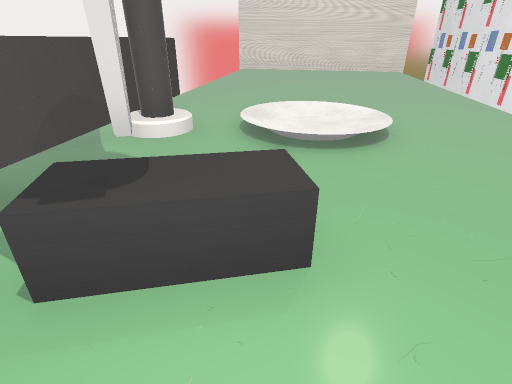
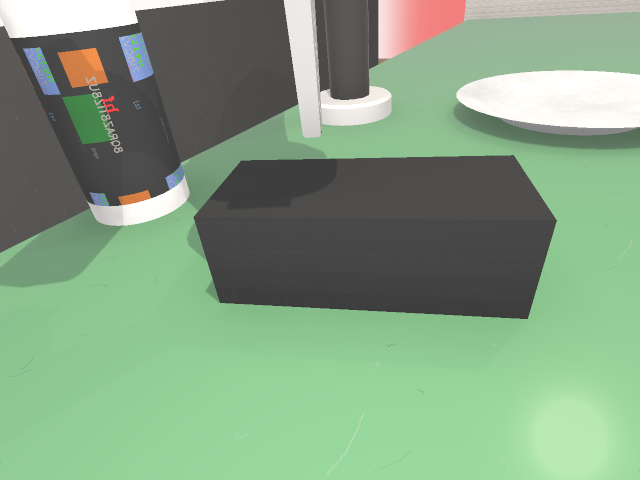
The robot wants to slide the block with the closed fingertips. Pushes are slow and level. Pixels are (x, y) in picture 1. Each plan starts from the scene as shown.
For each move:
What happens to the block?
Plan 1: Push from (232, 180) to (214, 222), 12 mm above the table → It slides, and turns clockwise by about 20° (seen from above).
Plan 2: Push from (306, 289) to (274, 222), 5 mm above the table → It slides, and turns counterclockwise by about 30° (seen from above).
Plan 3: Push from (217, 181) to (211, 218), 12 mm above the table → It slides, and turns clockwise by about 15° (seen from above).
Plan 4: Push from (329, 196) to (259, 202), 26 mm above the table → It slides along with almost no turn.
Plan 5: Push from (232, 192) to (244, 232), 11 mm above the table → It slides, and turns clockwise by about 30° (seen from above).
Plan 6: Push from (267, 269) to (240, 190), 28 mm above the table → It slides, and turns counterclockwise by about 35° (seen from above).
